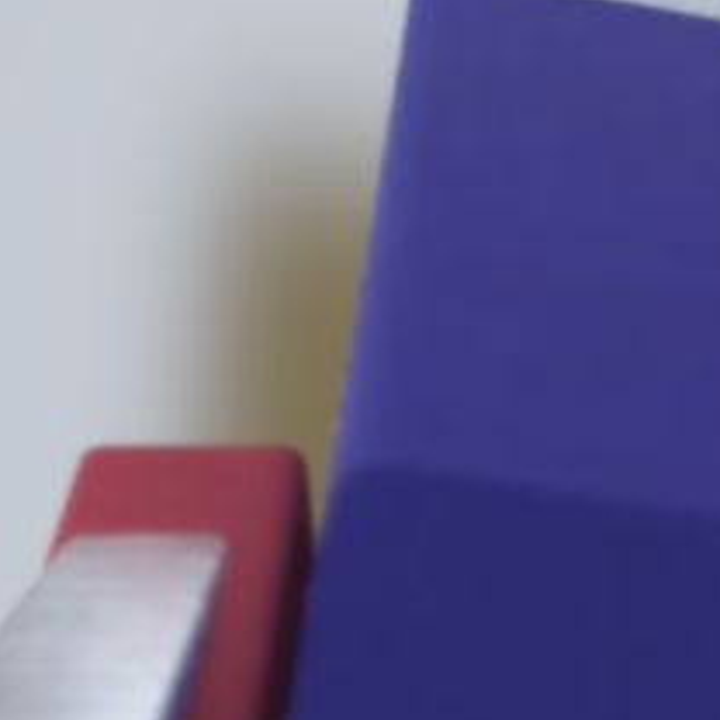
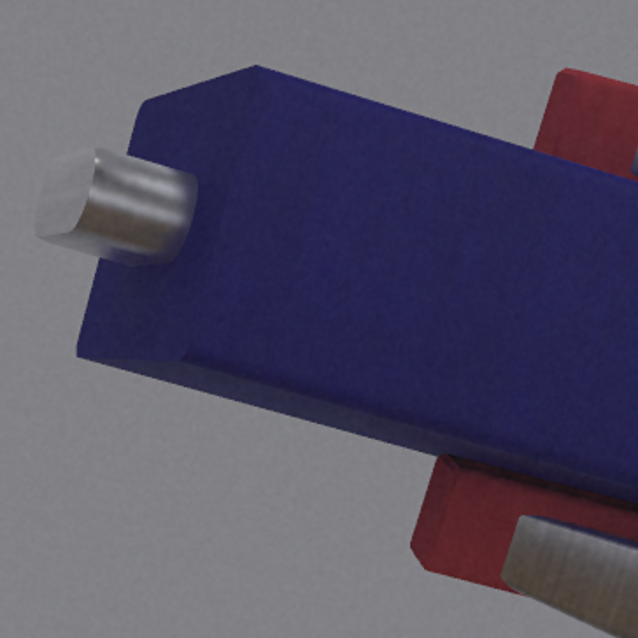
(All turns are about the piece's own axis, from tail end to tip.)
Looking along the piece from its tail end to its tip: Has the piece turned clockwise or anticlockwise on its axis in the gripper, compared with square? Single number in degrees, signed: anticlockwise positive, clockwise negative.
-12.0
